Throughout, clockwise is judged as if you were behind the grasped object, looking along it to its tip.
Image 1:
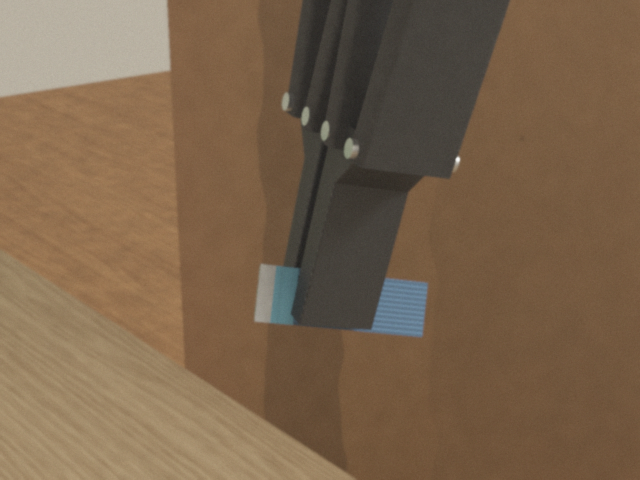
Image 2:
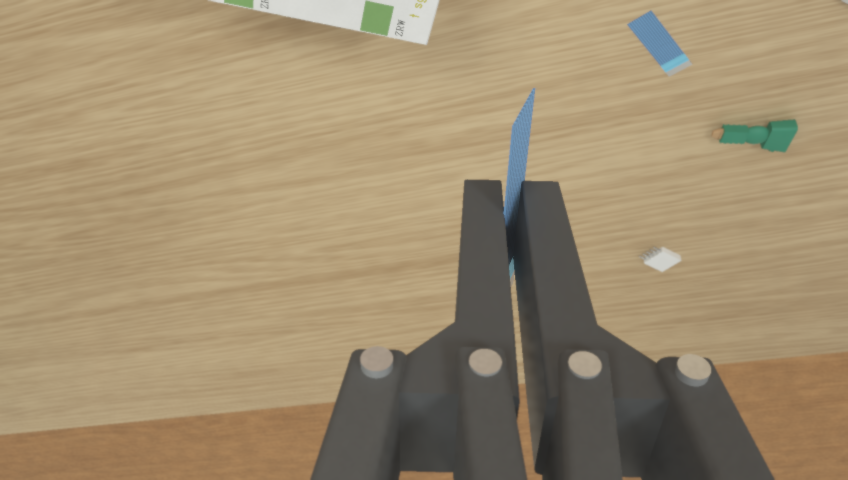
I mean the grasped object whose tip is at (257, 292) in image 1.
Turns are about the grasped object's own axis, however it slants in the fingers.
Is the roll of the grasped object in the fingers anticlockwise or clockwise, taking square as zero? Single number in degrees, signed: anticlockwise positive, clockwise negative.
-19

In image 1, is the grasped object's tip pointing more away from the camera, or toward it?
toward
